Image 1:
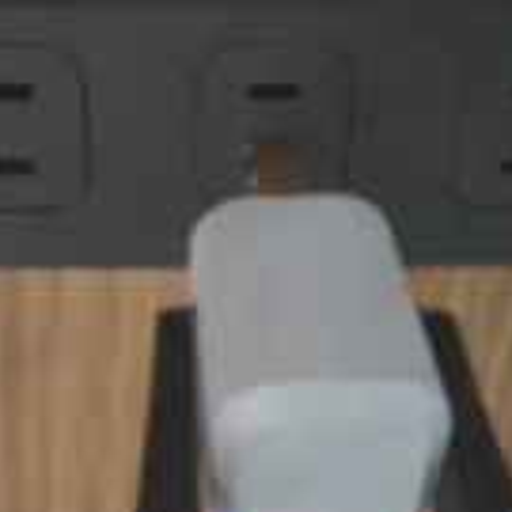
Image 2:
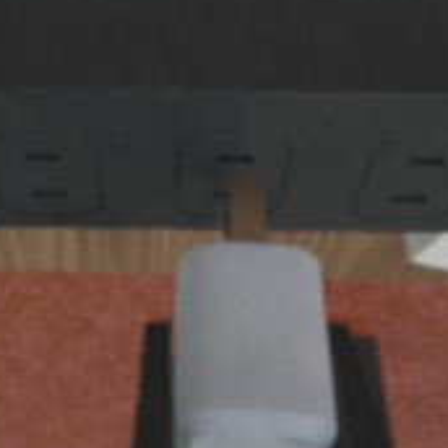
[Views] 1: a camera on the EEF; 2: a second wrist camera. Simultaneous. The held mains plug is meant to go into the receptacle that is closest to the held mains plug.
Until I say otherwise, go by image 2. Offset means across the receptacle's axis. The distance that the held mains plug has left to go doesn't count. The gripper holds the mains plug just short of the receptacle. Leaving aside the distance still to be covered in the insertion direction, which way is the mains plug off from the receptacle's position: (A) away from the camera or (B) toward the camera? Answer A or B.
B
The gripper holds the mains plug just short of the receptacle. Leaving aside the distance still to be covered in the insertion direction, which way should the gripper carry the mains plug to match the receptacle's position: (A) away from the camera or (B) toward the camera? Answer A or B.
A
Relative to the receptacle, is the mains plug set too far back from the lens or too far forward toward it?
Too far forward toward the lens, 3.5 mm.
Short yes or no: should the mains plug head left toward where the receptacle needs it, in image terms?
Yes
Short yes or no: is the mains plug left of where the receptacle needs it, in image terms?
No
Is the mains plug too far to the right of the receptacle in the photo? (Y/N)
Y
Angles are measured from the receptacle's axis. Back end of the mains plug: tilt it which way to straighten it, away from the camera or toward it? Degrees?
Away from the camera, 4.5°
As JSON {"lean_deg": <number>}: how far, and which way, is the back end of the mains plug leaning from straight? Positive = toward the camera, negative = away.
{"lean_deg": 4.5}
